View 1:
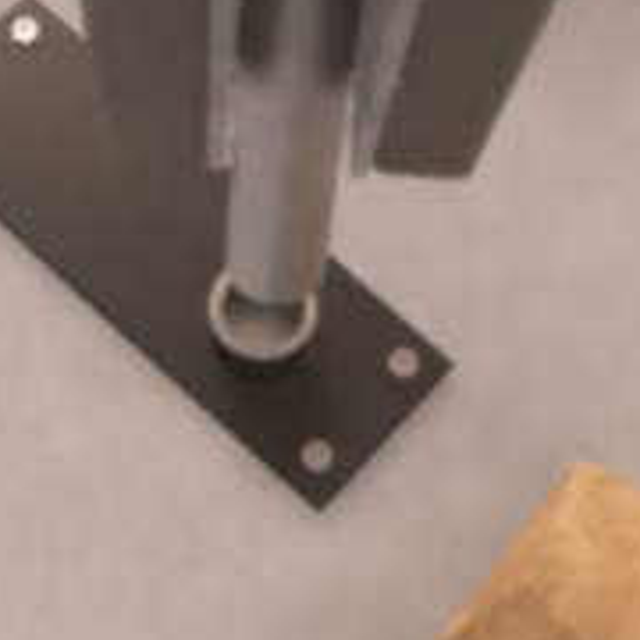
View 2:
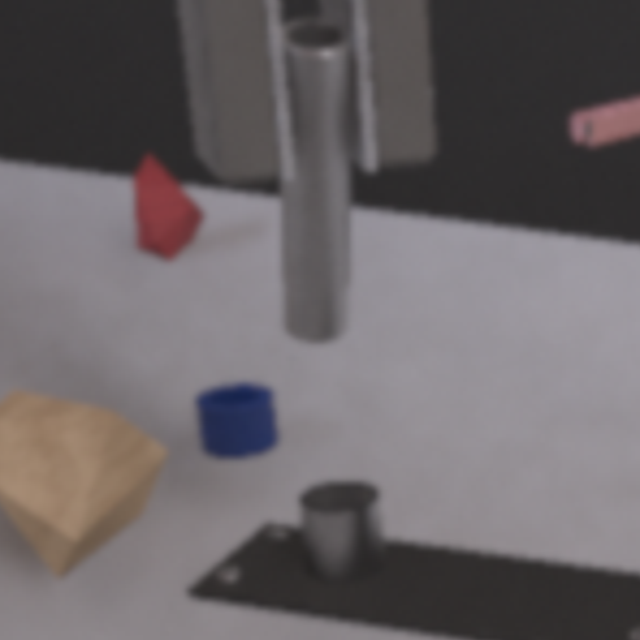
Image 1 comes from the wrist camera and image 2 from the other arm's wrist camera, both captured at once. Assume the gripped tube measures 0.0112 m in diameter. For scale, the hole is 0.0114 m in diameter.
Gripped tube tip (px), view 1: [275, 264]
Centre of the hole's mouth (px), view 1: [263, 306]
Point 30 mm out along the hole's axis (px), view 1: [273, 229]
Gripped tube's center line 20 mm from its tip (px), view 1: [287, 142]
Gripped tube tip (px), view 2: [315, 323]
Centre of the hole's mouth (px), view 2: [339, 496]
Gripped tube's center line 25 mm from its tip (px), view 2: [315, 198]
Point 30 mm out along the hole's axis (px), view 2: [325, 335]
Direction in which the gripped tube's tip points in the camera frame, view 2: [-0.07, 0.72, 0.69]
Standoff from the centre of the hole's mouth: 31 mm
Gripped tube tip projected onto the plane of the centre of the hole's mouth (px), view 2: [330, 487]
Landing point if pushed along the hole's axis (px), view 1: [265, 338]

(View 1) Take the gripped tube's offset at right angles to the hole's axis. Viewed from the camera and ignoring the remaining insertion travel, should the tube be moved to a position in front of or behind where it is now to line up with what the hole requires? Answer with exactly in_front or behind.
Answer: behind

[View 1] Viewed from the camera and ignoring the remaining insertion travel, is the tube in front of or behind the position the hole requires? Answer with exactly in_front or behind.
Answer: in_front

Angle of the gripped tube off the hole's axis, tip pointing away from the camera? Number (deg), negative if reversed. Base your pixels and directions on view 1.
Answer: -19

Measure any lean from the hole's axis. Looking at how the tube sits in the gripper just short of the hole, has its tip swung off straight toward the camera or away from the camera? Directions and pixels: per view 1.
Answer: Its tip has swung 19° toward the camera.
